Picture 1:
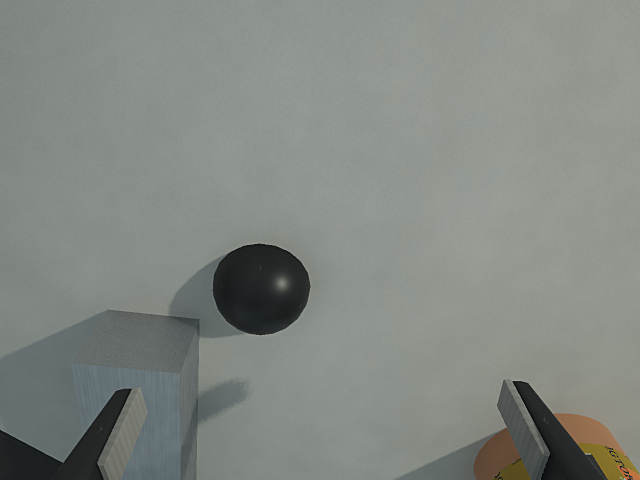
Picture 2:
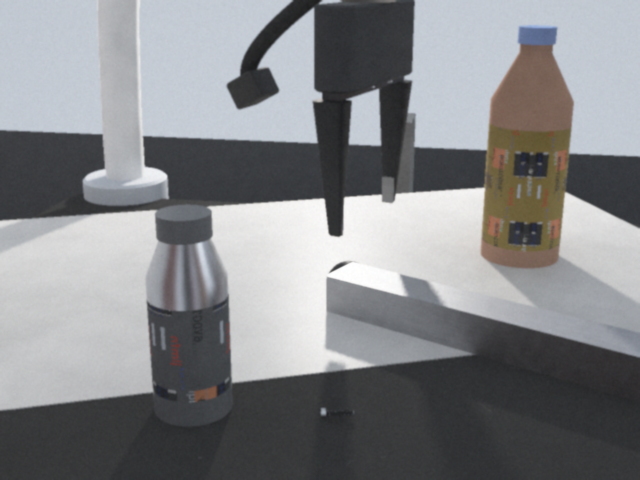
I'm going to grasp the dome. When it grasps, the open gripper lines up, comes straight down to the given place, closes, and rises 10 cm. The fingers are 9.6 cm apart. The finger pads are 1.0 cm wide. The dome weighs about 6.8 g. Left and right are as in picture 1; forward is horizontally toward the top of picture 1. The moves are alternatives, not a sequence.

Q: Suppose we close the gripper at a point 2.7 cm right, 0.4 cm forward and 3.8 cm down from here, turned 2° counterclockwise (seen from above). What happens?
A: A finger hits the dome on the way in.

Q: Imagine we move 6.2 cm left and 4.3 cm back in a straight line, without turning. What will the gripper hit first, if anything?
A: Nothing

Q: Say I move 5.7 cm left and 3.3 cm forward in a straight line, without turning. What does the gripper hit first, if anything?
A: Nothing
